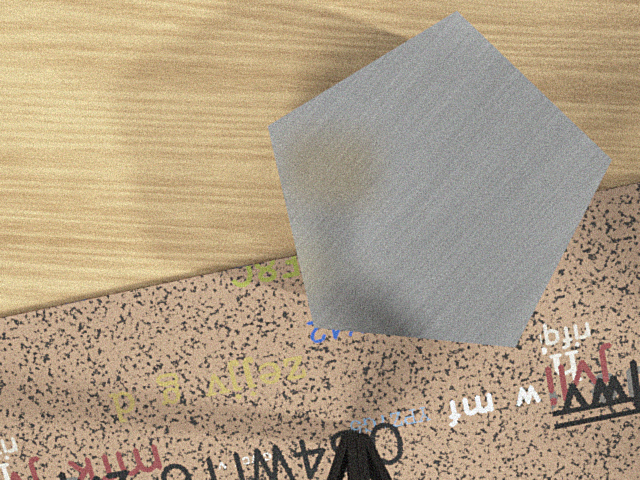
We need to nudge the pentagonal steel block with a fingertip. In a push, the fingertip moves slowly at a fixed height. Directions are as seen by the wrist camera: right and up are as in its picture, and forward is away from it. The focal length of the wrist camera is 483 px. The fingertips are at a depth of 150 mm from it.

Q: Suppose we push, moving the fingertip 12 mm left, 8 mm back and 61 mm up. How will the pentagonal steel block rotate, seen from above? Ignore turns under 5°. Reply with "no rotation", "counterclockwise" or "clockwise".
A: clockwise
